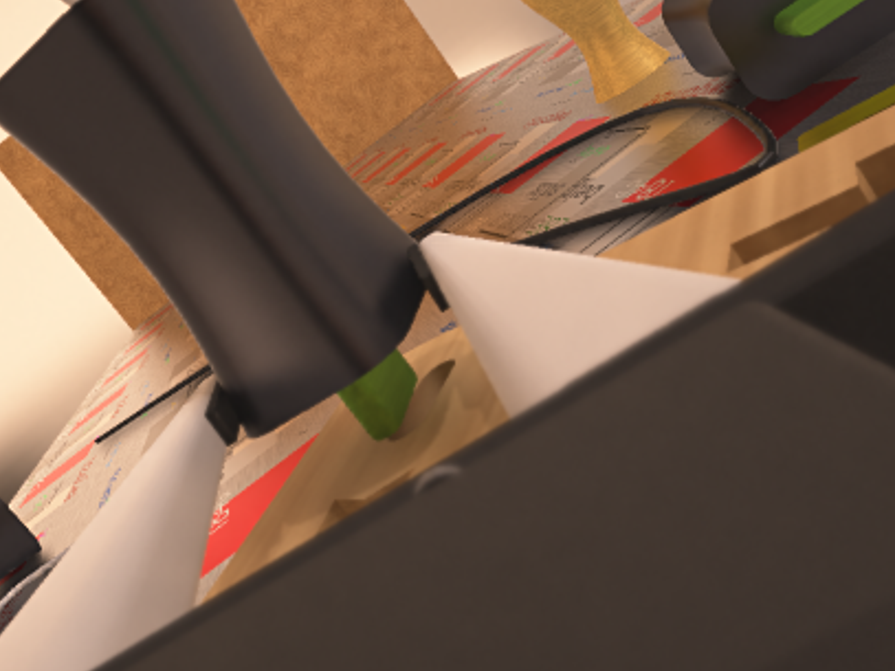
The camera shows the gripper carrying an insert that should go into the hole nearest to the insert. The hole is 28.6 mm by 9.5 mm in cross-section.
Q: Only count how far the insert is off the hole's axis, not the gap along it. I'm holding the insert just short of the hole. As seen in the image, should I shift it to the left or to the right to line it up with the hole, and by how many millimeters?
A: To the right, 5.2 mm
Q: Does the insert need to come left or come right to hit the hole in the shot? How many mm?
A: Right, 5.2 mm
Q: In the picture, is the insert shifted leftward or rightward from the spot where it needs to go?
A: It's shifted leftward.
